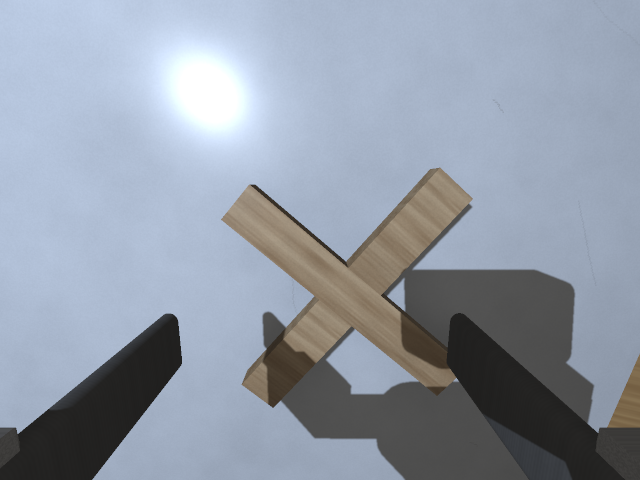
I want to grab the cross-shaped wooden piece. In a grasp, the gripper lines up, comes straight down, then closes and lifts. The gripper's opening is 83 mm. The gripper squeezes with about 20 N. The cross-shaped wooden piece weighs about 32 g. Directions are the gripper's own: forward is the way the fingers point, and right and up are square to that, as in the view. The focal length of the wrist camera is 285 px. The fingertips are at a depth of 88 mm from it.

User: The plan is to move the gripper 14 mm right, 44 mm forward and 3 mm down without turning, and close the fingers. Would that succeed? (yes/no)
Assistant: yes

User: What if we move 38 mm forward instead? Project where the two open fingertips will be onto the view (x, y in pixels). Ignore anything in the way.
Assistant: (222, 295) and (409, 294)
